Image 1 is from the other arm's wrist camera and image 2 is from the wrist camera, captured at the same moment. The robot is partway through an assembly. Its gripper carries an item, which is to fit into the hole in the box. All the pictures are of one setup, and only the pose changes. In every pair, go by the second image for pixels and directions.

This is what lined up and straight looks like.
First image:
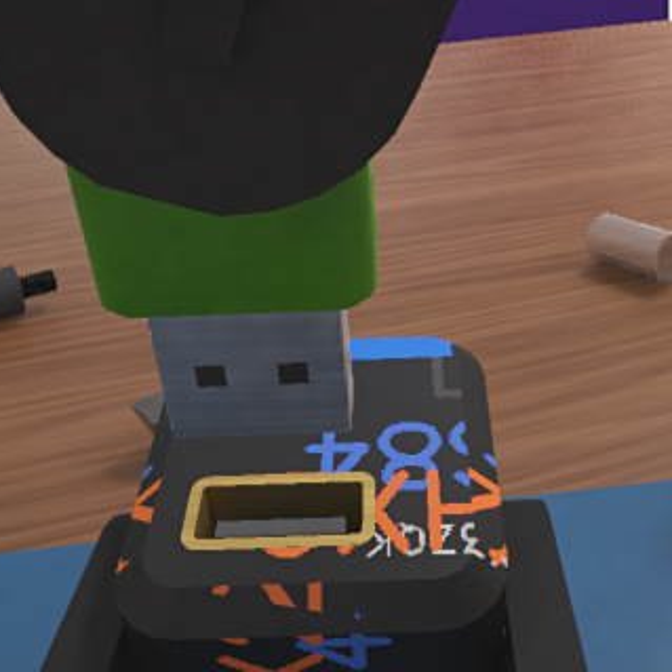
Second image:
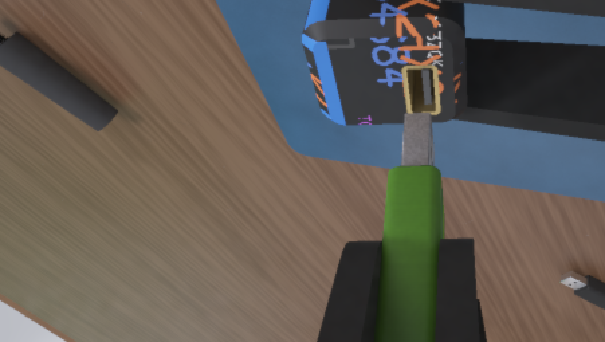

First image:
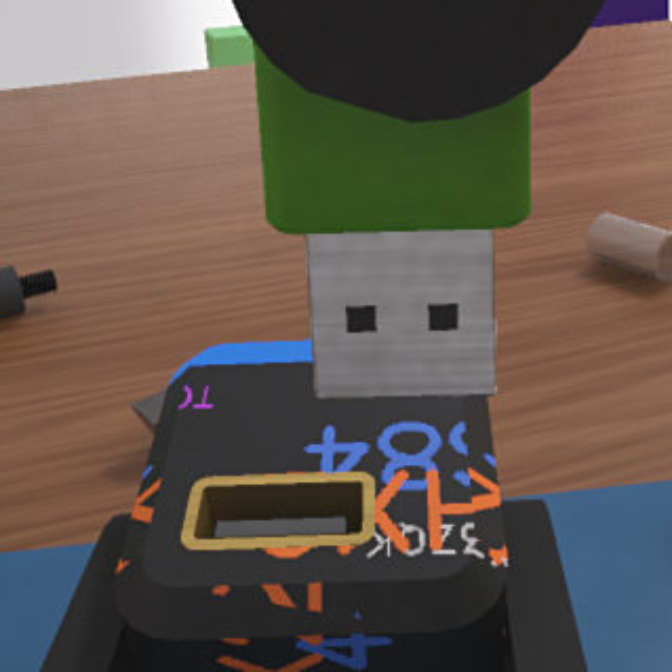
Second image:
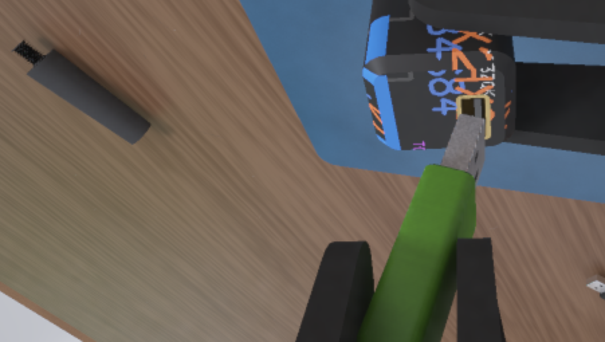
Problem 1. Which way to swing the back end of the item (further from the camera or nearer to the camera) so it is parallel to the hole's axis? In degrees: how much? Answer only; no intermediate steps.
0°
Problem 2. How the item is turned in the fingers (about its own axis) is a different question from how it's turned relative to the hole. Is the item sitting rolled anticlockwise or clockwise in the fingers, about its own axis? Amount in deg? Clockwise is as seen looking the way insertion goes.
0°
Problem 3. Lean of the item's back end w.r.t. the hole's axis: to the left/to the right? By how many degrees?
left, 18°
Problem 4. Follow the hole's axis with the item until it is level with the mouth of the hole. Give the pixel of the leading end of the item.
[470, 85]

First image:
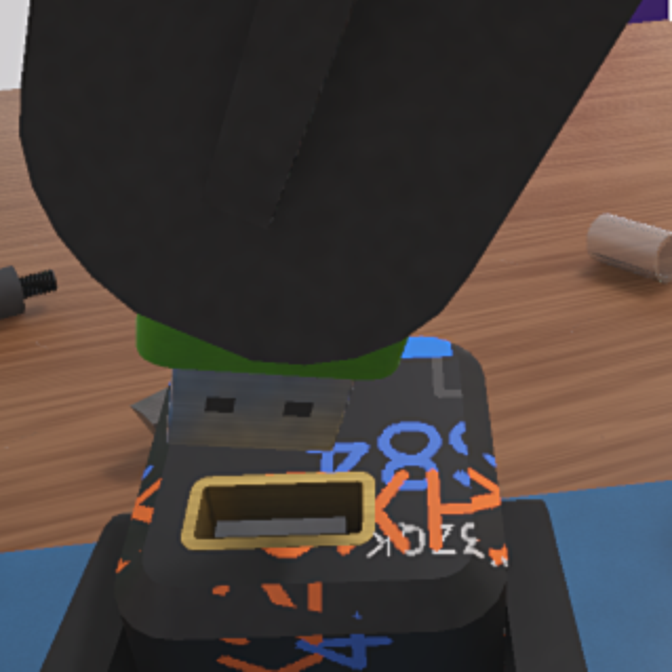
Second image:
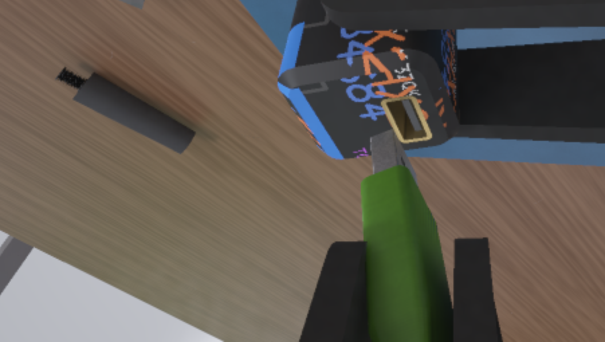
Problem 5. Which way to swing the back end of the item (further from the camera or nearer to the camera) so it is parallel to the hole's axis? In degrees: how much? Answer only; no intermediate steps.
further, 17°
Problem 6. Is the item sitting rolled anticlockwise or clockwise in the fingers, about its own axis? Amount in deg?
anticlockwise, 17°
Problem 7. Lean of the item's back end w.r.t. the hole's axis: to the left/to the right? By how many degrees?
right, 7°
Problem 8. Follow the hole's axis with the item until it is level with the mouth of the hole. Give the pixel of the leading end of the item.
[395, 127]

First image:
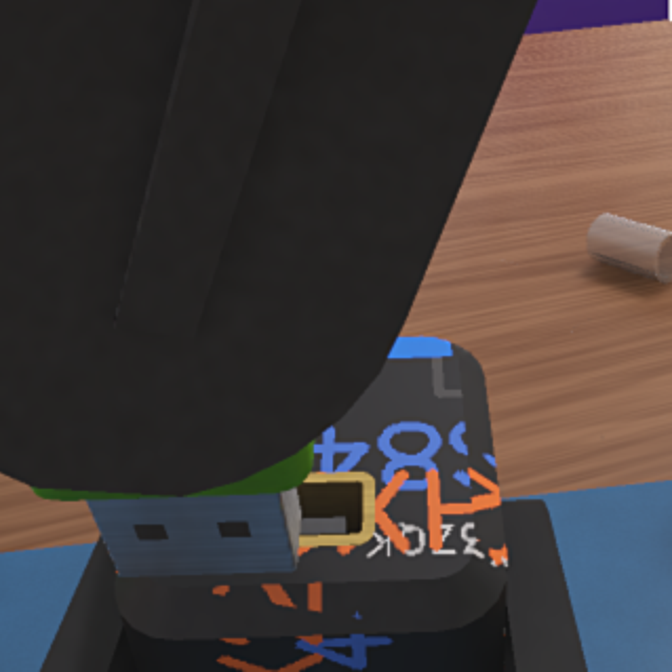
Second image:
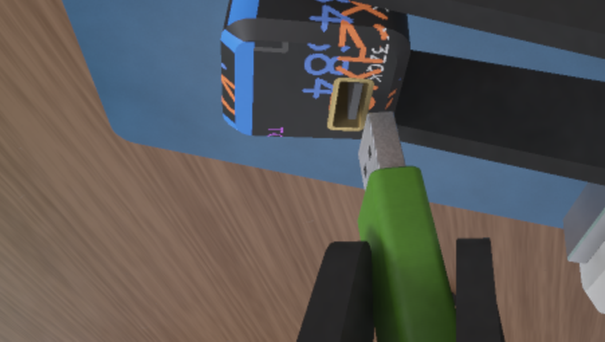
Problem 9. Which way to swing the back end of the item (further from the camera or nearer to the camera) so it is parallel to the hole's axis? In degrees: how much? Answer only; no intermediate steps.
nearer, 1°
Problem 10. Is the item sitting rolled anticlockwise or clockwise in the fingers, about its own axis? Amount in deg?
clockwise, 16°
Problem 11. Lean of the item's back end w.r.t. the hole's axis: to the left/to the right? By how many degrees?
right, 8°
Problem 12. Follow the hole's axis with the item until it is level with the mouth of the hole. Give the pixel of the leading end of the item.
[374, 120]

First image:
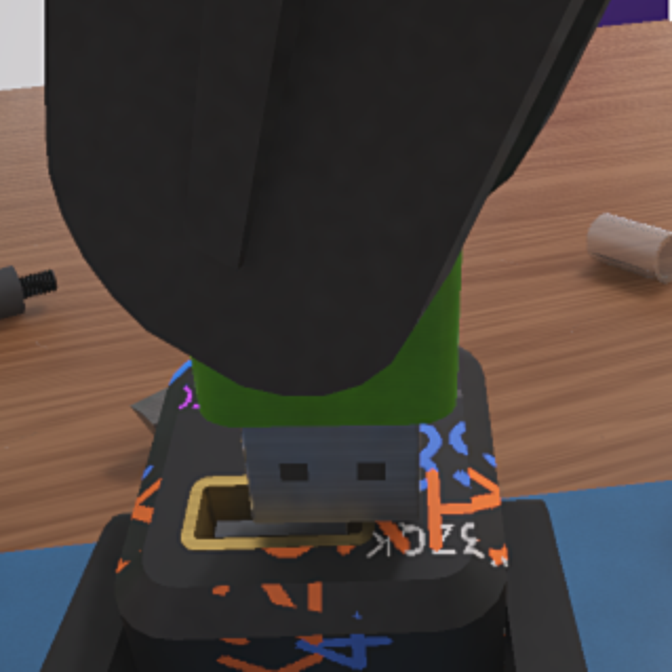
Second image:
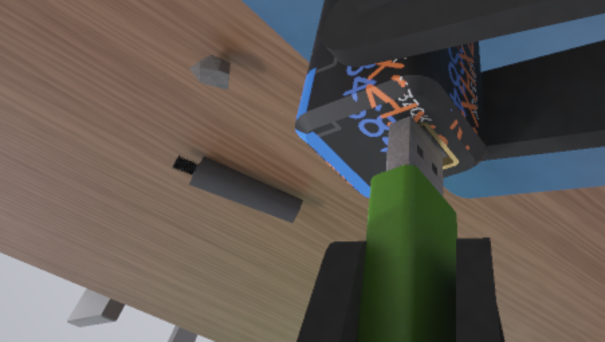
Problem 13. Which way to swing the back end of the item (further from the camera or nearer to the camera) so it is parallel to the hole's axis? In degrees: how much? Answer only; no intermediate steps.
further, 3°
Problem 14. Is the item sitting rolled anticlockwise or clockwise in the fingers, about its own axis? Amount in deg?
anticlockwise, 25°
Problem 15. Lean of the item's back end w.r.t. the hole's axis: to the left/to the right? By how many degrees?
right, 1°
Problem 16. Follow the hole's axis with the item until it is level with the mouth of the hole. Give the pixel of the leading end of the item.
[416, 134]

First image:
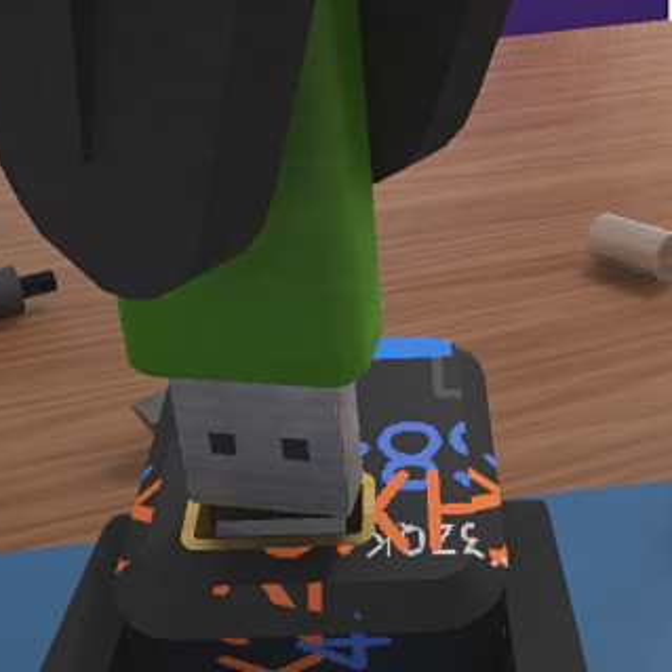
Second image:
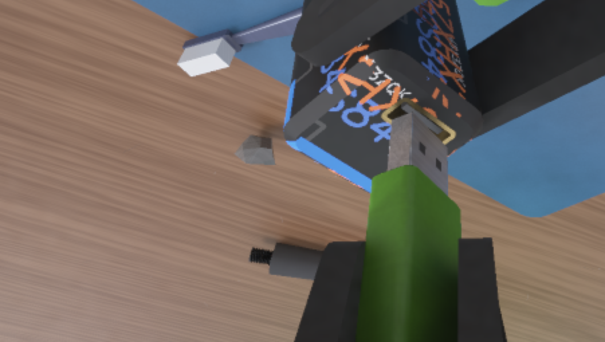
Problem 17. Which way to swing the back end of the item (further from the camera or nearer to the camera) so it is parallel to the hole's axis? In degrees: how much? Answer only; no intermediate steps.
nearer, 7°
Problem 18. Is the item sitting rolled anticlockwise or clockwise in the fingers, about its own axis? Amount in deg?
anticlockwise, 28°
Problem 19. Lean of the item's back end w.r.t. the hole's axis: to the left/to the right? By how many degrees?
left, 7°
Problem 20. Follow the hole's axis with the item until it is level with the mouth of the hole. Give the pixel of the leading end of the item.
[419, 125]
